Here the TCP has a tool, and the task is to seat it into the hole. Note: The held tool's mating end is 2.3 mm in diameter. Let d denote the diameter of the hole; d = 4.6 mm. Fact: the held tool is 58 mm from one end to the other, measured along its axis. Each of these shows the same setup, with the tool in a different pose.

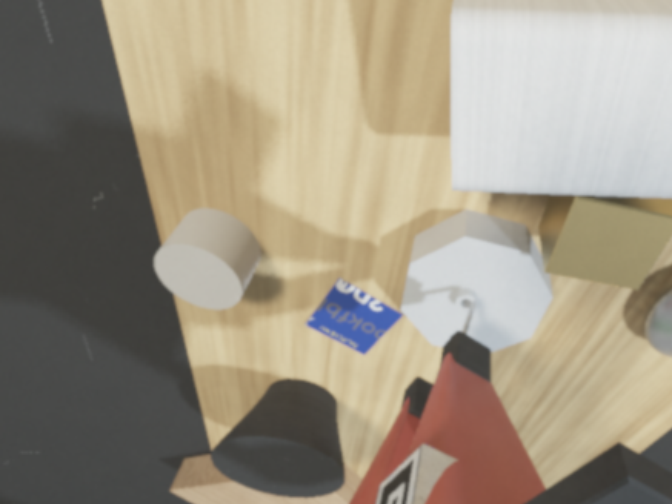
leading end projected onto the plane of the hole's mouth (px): [475, 292]
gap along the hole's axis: 0.33 cm

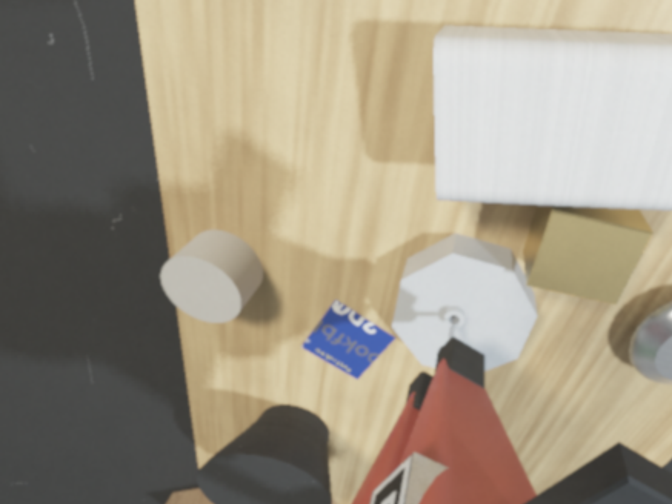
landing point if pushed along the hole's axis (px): [453, 319]
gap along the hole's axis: 0.32 cm

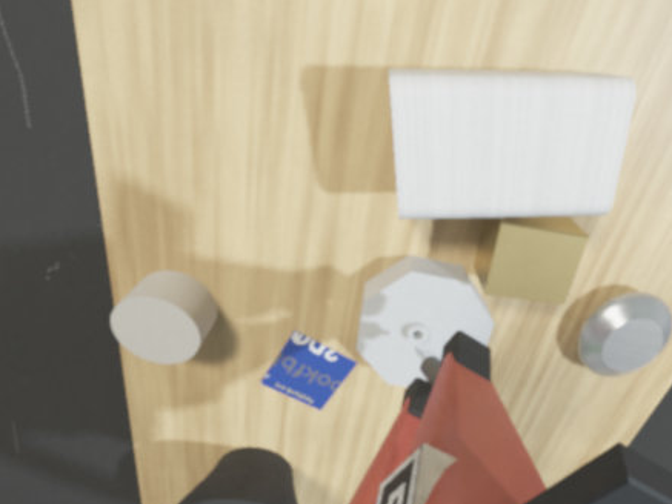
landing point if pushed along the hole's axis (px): [413, 335]
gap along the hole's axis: 0.90 cm

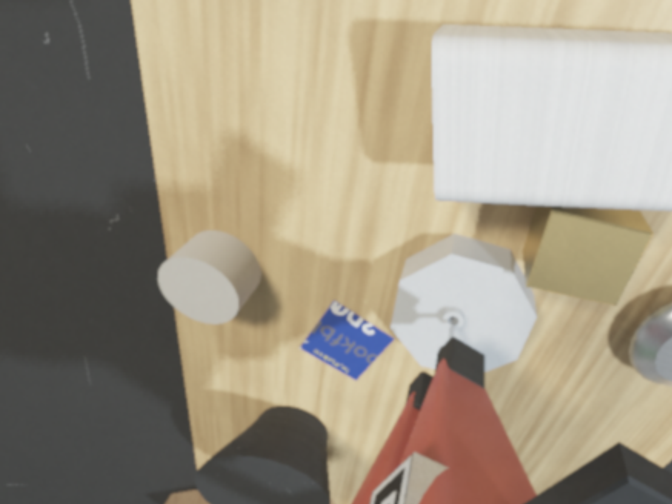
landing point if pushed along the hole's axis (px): [453, 320]
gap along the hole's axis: 0.20 cm
